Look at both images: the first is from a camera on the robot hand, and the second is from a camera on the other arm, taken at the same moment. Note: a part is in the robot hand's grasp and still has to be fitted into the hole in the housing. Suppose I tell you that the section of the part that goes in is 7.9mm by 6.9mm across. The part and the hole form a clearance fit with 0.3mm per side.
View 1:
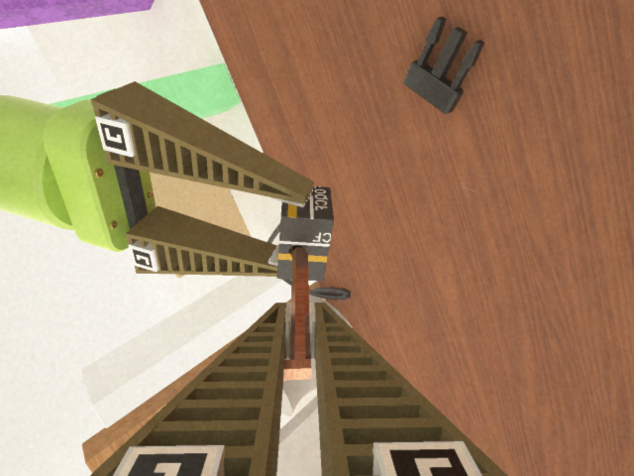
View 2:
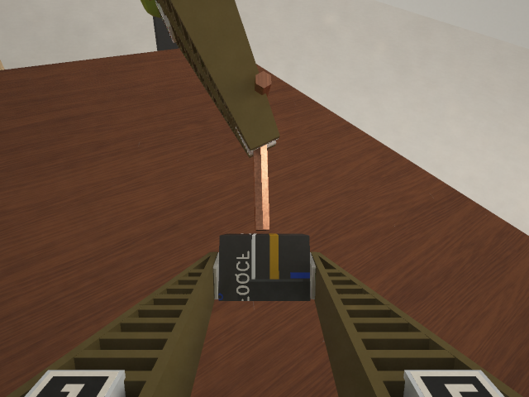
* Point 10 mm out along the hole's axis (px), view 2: x=265, y=214
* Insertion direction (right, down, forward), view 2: [0.00, 1.00, -0.08]

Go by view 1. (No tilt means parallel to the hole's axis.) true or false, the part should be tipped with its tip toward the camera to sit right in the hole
true

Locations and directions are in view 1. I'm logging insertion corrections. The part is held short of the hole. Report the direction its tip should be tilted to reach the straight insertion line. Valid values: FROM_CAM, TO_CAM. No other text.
TO_CAM

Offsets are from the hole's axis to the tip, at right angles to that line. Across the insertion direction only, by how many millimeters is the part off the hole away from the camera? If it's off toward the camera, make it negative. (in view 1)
-1.4 mm
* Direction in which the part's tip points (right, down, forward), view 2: [0.03, 1.00, -0.08]
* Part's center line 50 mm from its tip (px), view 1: x=300, y=331
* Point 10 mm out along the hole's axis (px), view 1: x=296, y=265
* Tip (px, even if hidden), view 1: x=300, y=252

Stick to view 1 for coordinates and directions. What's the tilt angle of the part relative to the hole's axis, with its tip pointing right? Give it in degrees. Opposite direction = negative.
0
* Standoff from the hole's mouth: 2.0 mm
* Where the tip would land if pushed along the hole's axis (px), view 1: x=300, y=249
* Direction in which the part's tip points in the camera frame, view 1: [-0.04, -0.61, 0.79]
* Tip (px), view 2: x=262, y=230
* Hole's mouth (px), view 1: x=297, y=251
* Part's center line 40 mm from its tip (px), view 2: x=260, y=151

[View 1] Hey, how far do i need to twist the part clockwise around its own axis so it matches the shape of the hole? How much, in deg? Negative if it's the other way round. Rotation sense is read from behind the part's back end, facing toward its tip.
+7
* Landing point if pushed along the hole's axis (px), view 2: x=262, y=234
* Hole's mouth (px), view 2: x=265, y=234
